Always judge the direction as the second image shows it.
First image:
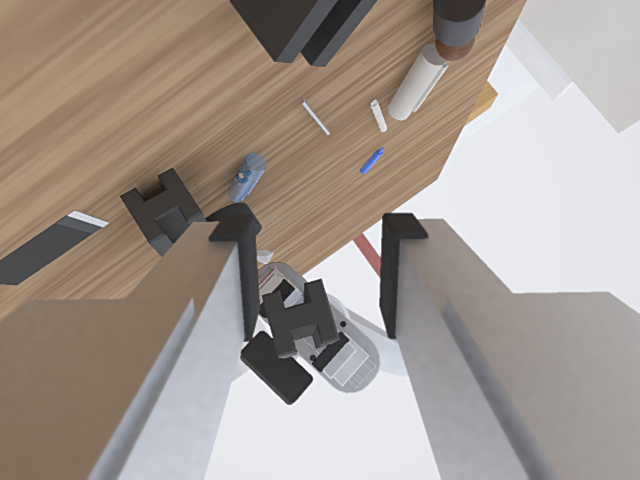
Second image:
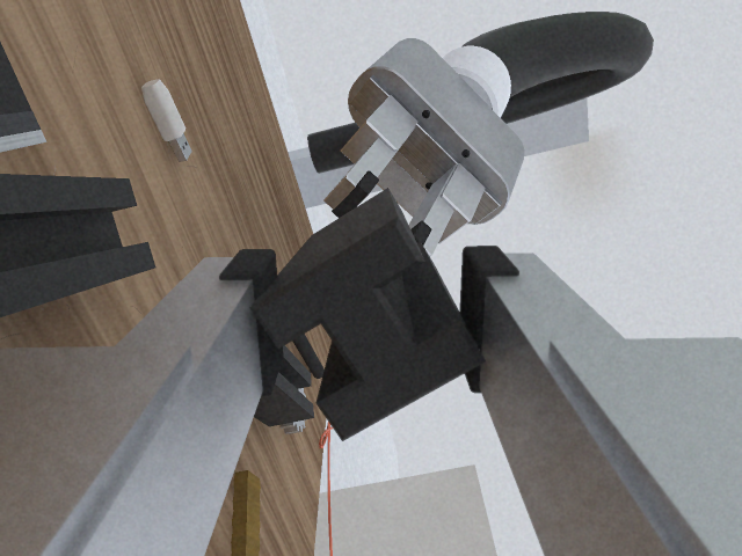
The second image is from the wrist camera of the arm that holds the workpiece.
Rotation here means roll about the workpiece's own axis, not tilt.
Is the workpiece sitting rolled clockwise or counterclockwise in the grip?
counterclockwise
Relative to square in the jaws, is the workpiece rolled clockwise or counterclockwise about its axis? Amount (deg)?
31° counterclockwise
